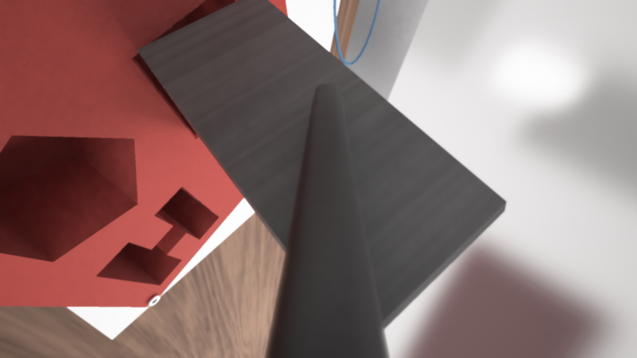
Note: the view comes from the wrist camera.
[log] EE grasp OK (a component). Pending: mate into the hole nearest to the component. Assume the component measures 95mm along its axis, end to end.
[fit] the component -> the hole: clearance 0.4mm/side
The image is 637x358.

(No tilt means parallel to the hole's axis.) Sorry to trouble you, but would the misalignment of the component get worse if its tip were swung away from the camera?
Yes
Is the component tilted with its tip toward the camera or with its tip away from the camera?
It's tilted 8° with its tip away from the camera.
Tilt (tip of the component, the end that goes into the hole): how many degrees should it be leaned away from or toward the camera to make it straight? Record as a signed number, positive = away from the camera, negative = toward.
-8°
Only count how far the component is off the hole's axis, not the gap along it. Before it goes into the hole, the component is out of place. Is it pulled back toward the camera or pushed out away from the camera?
Pulled back
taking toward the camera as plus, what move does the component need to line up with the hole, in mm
-3 mm
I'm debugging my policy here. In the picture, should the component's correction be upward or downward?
Downward
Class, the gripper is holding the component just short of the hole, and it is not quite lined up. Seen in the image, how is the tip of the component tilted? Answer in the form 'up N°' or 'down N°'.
up 14°
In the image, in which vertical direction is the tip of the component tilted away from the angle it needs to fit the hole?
Up
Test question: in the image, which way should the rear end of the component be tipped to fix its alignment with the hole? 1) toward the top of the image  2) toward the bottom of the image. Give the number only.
1
